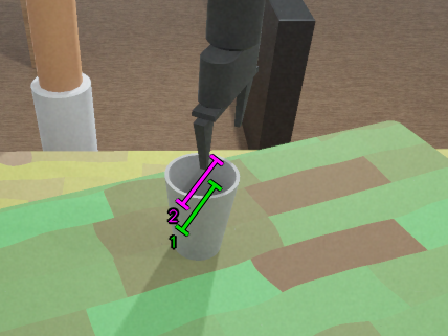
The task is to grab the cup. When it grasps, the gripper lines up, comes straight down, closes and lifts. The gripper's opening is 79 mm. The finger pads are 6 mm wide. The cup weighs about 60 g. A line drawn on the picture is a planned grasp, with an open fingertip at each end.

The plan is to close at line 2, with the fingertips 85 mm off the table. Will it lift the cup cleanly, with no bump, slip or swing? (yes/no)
yes
